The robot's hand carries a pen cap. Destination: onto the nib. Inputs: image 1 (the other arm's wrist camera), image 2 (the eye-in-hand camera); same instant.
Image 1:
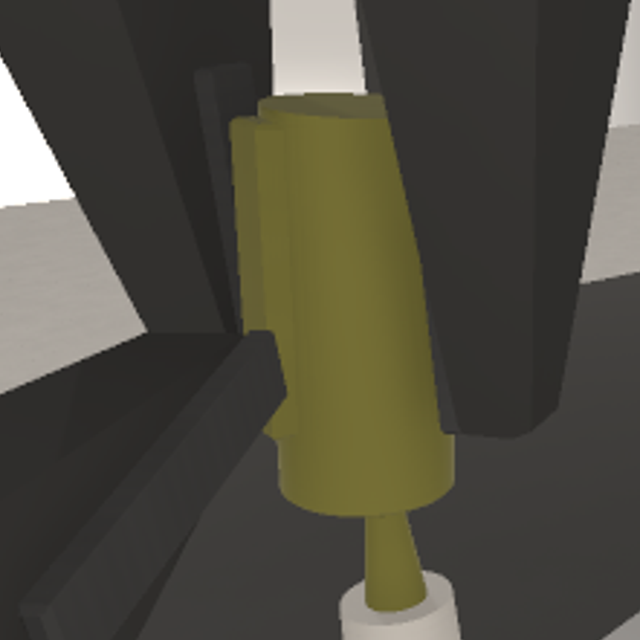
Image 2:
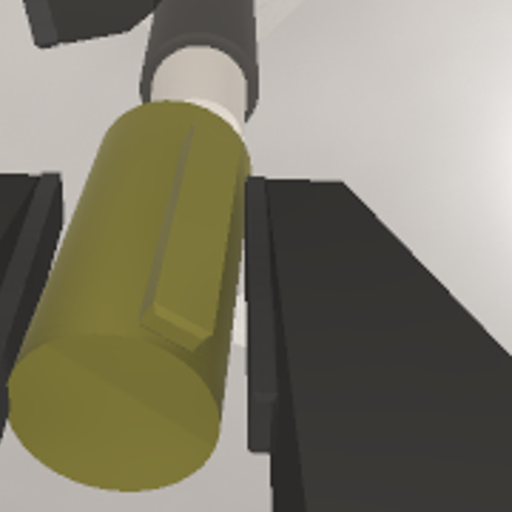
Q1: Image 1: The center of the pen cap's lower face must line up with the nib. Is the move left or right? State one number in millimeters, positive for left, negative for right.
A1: -1
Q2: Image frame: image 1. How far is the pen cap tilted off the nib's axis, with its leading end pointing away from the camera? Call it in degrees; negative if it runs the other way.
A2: 0
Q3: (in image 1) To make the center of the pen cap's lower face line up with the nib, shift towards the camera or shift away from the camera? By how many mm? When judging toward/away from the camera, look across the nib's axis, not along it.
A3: Away, 5 mm
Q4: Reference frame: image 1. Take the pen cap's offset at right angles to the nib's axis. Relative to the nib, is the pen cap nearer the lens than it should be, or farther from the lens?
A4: Nearer
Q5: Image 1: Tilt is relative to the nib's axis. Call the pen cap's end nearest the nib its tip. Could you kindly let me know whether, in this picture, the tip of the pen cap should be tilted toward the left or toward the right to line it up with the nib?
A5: The tip should be tilted toward the right.
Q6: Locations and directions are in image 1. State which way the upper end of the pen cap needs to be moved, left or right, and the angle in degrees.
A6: Left, 5 degrees
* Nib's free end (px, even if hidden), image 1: x=384, y=508
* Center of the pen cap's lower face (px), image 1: x=368, y=483
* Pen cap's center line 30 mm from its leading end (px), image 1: x=359, y=189
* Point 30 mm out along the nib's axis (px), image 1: x=346, y=233
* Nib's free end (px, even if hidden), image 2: x=192, y=183
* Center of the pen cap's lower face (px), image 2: x=174, y=168
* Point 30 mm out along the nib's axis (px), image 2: x=180, y=343
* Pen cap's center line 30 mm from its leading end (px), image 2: x=128, y=350
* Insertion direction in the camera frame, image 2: [0.04, -0.51, 0.86]
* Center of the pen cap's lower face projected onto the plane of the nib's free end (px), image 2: x=176, y=146
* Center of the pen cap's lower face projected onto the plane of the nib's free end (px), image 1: x=375, y=530
